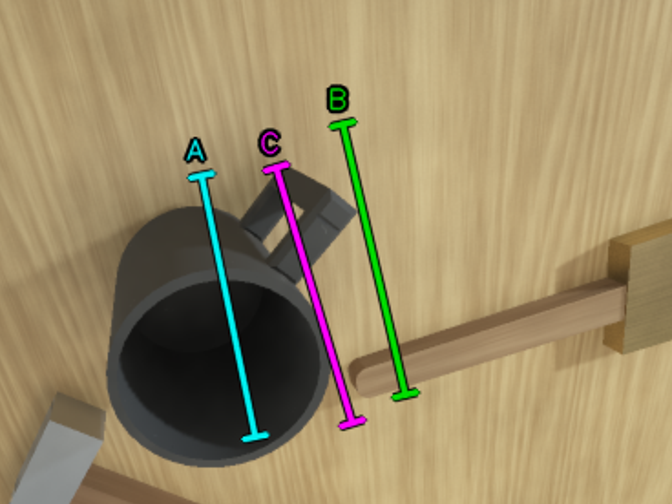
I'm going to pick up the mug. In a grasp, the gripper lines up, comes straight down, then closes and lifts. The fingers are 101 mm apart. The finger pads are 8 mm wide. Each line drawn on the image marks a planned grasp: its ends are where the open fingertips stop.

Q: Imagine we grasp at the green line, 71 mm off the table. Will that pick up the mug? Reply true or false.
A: false
